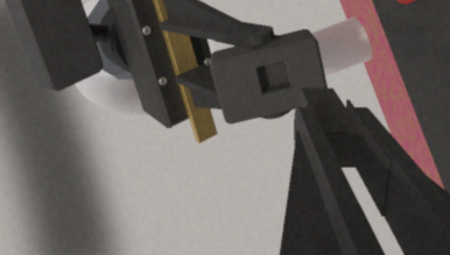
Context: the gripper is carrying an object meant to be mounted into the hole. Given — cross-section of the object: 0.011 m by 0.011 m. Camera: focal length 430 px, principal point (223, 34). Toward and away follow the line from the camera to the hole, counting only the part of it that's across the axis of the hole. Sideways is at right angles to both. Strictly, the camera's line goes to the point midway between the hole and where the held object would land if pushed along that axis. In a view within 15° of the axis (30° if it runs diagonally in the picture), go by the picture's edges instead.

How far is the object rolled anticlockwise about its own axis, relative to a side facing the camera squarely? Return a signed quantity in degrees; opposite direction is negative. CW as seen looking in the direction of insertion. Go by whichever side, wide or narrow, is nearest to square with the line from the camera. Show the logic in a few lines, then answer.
Across its tip, its midline runs from (300, 102) to (331, 102)
Square to the camera, that would run from (301, 109) to (330, 95)
So it's rolled about 28° clockwise
=> -28
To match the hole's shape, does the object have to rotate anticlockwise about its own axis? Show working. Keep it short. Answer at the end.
Across its tip, its midline runs from (300, 102) to (331, 102)
Matched to the hole, that would run from (300, 106) to (331, 98)
So it's rolled about 15° clockwise
=> yes
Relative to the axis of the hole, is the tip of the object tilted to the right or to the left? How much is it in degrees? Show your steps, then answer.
Tip at (316, 102)
30 mm back along its center line: (338, 146)
If it were straight, that would be at (338, 146)
The difference has a component of 0.0 px to the left
At about 3.66 px/mm, that's 0.0 / 3.66 = 0.0 mm
Its rear end leans asin(0.0 / 30) = 0° that way
=> 0°
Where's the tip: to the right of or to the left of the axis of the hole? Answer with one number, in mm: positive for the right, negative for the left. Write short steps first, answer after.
Tip at (316, 102), hole at (274, 77)
Gap along the axis ≈ 28.6 mm
Pushed straight in, it lands at (301, 74)
Its miss has a component of 26.6 px to the right
Scale that way ≈ 2.46 px/mm
Offset = 26.6 / 2.46 = 10.8 mm
=> 10.8
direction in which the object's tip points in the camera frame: [0.00, -0.25, 0.97]
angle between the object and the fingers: 0°
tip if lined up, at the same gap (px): (283, 106)
